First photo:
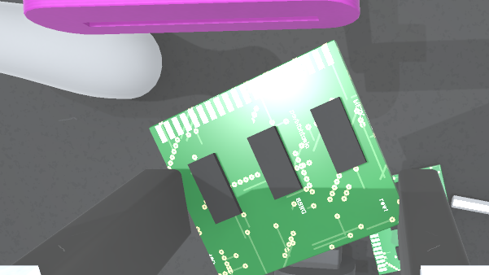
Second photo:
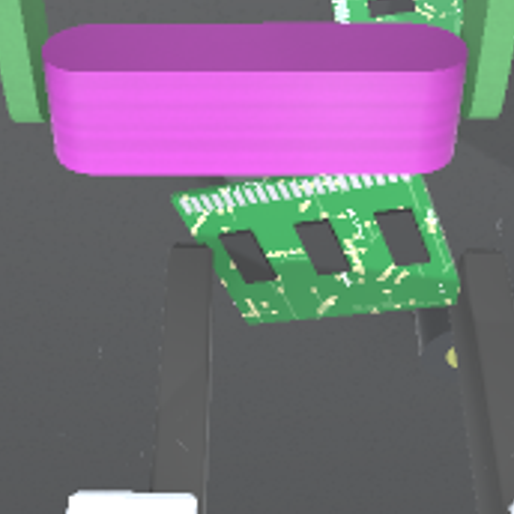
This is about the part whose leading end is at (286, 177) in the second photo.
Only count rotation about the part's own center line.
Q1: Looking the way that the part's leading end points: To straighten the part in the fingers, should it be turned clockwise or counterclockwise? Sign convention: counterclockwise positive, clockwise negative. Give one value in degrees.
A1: -9
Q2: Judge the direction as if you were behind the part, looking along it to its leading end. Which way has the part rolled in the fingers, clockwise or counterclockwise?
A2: Counterclockwise
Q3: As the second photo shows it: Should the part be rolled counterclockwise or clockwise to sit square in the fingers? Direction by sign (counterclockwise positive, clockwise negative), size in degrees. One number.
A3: 9
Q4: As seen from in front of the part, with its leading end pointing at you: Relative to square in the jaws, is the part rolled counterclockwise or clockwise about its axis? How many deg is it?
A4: Clockwise, 9°
